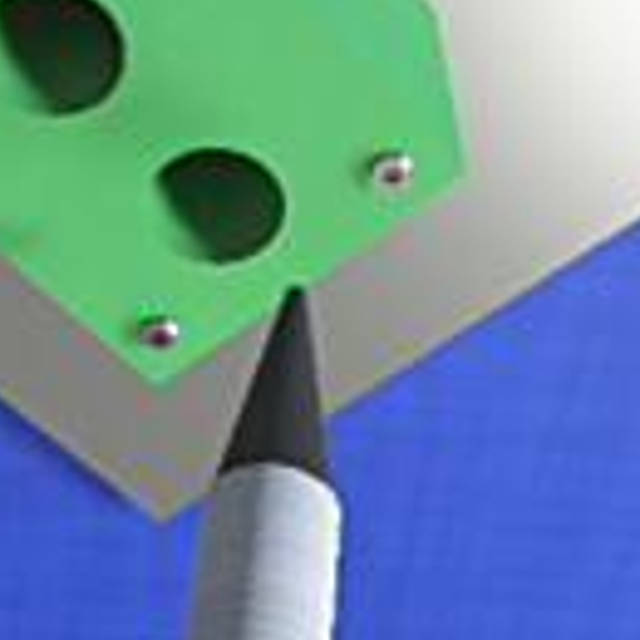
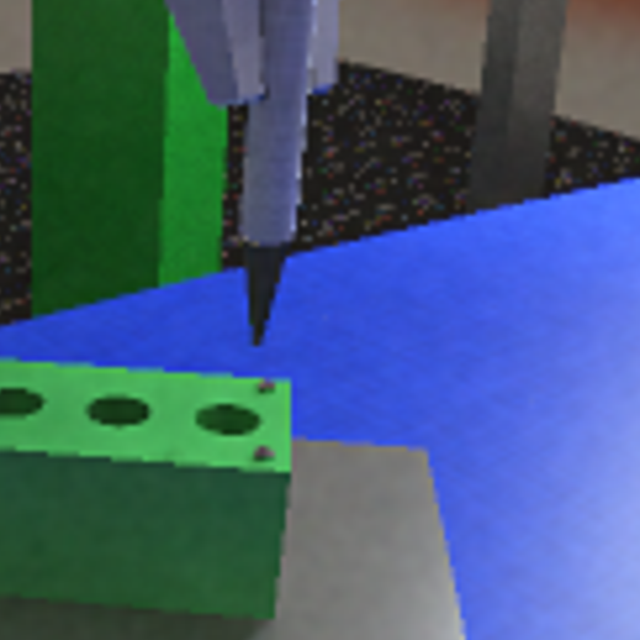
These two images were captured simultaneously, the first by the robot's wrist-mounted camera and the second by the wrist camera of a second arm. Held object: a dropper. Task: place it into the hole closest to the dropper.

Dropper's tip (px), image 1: (295, 293)
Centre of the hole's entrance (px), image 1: (215, 207)
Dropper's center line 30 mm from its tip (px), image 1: (266, 543)
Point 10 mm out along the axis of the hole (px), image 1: (212, 264)
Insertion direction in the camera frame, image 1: [-0.01, -0.60, 0.80]
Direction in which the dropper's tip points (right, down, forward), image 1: [0.08, -0.67, 0.74]
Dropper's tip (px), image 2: (256, 344)
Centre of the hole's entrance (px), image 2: (227, 419)
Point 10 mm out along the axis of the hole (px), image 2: (231, 377)
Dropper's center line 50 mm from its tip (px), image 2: (276, 123)
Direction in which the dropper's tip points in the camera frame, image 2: [-0.03, 0.82, 0.57]
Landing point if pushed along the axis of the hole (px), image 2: (251, 407)
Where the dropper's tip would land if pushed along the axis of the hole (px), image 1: (294, 203)
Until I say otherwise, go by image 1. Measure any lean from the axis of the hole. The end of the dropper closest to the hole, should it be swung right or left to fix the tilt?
It should be swung left.
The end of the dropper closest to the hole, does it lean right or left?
It leans right.
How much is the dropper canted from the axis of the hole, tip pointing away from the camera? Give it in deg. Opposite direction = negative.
-5.3
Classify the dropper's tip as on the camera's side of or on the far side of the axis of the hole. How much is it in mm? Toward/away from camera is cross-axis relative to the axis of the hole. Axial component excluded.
Camera's side, 0.7 mm
